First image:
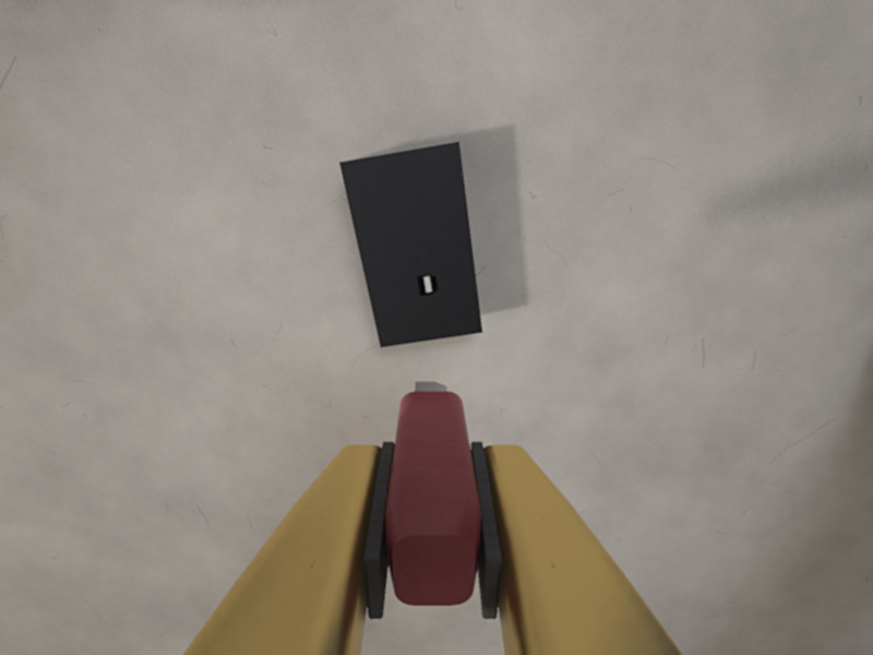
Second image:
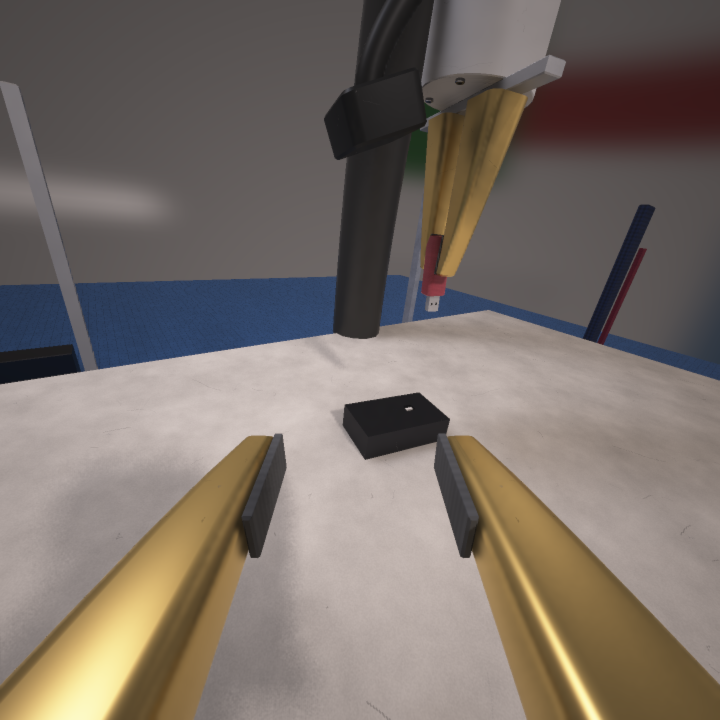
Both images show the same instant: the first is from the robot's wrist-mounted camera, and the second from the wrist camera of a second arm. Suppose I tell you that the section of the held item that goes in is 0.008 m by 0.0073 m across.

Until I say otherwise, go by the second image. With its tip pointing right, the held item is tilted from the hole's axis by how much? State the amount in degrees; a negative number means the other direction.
3.8
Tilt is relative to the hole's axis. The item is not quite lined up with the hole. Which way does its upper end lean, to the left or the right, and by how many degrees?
To the left, 3.8°
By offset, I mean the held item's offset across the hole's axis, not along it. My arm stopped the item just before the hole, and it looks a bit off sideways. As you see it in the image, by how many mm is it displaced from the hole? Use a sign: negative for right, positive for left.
-2 mm
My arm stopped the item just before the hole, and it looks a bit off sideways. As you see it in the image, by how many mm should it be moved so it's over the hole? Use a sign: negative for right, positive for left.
+2 mm
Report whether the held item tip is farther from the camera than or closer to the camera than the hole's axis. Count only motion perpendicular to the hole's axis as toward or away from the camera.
farther
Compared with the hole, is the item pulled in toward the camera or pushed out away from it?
Pushed out
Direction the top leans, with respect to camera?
Toward the camera.
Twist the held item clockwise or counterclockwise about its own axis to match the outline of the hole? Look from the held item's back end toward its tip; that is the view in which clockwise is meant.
counterclockwise
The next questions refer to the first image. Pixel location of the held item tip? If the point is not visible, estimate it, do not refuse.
(431, 396)
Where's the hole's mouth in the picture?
(427, 285)
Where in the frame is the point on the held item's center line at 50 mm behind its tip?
(433, 564)
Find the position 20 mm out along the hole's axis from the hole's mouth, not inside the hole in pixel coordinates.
(427, 300)
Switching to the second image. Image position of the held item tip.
(430, 310)
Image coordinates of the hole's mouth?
(408, 407)
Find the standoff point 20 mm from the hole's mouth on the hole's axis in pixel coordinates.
(412, 387)
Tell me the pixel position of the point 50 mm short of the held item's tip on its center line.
(439, 238)
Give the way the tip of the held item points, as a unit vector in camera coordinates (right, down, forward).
[-0.03, 0.90, 0.43]
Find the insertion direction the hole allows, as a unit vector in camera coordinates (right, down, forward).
[-0.10, 0.90, 0.42]
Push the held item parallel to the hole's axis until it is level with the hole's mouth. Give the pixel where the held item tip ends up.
(411, 406)
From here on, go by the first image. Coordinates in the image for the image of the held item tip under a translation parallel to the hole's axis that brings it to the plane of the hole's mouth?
(431, 292)
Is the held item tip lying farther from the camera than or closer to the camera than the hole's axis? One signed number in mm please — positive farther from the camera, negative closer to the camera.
3
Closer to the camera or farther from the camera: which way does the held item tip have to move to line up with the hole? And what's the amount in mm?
closer, 3 mm
